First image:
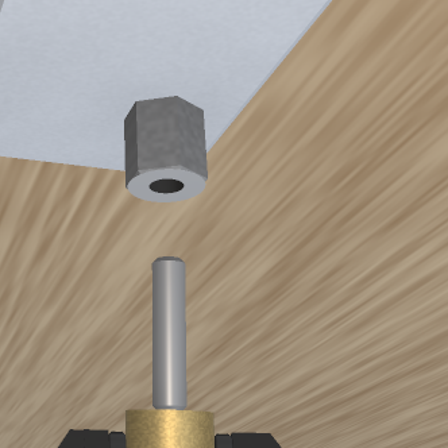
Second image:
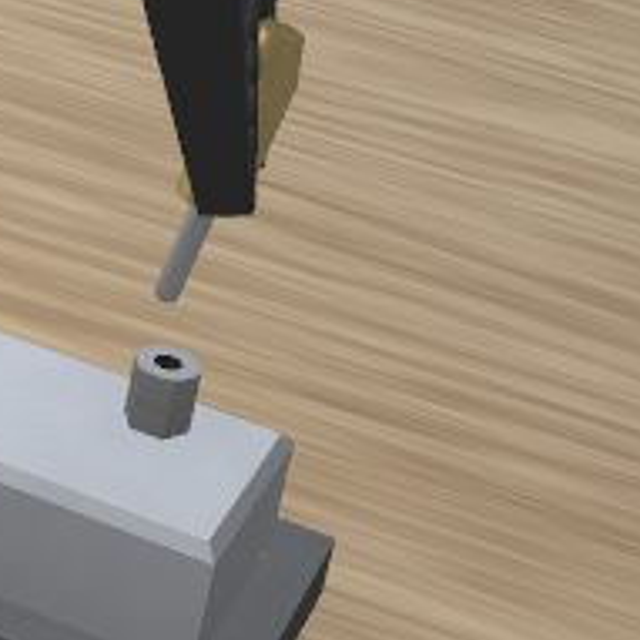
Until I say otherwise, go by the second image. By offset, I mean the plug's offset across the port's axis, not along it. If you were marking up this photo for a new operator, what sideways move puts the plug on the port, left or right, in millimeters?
Right, 2.6 mm
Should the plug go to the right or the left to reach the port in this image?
The right
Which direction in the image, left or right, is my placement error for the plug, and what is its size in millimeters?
Left, 2.6 mm
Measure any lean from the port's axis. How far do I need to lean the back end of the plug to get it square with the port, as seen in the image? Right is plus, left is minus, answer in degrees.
-11°
